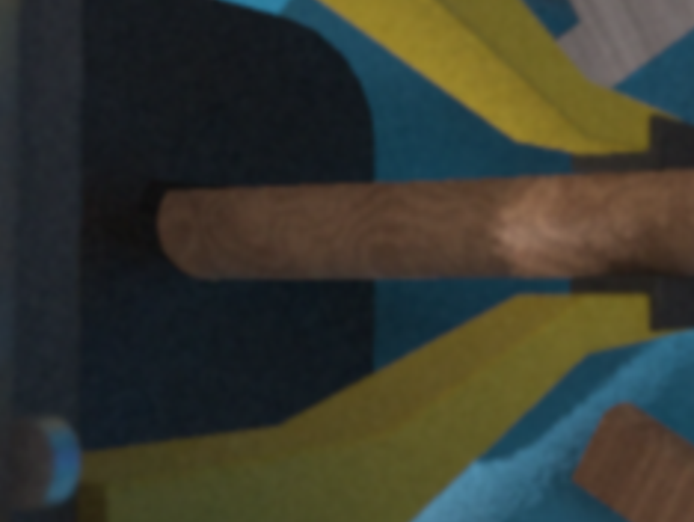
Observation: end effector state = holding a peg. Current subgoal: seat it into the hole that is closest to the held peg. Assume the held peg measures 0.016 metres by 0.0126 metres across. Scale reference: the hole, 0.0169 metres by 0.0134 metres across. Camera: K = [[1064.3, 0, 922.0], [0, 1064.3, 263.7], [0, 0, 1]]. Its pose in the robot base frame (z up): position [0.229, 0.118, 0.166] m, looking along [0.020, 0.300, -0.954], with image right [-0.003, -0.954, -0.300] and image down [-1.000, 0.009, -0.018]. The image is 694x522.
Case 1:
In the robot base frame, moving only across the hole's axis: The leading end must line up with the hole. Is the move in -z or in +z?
-z
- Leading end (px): x=211, y=225
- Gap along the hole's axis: 6.7 mm
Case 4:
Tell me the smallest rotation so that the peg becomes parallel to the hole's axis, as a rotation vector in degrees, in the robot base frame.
[0, 0, 0]
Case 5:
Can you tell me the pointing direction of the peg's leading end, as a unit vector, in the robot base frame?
[0.00, 1.00, 0.00]
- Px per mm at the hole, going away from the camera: 6.2
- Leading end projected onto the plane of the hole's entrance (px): x=177, y=226
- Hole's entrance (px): x=194, y=215
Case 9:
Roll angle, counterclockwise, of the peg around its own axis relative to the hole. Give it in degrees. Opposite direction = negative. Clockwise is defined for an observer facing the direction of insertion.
0.0
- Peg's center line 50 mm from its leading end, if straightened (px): x=491, y=218
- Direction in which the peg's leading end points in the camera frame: [-0.95, 0.01, 0.30]
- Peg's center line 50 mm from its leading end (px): x=491, y=218
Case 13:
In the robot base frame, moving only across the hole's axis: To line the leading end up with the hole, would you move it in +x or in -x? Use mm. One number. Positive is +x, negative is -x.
+1.9
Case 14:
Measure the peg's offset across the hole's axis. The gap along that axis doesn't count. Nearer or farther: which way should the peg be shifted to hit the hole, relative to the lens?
Farther
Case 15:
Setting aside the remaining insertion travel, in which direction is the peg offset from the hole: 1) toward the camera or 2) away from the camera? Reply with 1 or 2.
1
